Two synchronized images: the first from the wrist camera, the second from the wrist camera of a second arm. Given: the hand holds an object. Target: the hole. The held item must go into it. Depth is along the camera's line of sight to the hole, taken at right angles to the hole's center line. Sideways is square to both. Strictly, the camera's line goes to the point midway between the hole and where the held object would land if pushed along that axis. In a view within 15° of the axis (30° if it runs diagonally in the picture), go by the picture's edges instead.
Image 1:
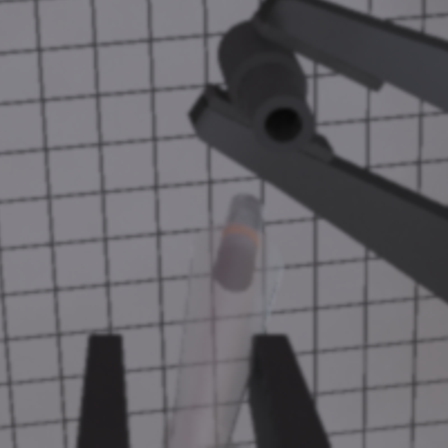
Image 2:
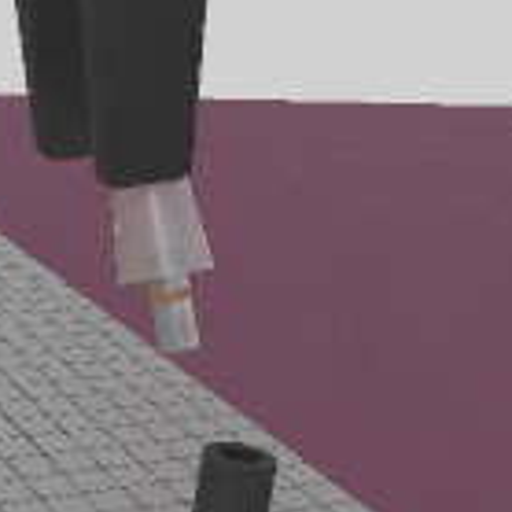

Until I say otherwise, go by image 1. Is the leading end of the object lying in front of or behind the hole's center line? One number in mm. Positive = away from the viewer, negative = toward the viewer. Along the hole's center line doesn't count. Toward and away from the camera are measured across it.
+3.4
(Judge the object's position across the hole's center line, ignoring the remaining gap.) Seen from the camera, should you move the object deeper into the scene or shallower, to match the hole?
Shallower
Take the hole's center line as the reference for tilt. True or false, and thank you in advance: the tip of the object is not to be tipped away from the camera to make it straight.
False
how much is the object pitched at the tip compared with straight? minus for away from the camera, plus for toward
+6°
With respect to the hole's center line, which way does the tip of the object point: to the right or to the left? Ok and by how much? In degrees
right, 21°
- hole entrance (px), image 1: (283, 124)
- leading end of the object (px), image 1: (246, 207)
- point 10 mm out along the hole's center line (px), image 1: (299, 163)
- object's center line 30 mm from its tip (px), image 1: (204, 415)
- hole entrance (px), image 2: (239, 454)
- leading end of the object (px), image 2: (180, 349)
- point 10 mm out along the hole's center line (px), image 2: (253, 368)
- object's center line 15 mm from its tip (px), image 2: (156, 220)
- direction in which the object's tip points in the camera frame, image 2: [0.19, 0.98, -0.12]
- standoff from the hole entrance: 10.0 mm
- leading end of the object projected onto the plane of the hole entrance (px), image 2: (166, 435)
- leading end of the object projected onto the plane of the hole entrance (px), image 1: (234, 166)
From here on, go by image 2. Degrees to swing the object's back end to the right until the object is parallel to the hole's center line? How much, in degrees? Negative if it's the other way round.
+20
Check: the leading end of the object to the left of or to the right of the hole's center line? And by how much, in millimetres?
left, 8.6 mm
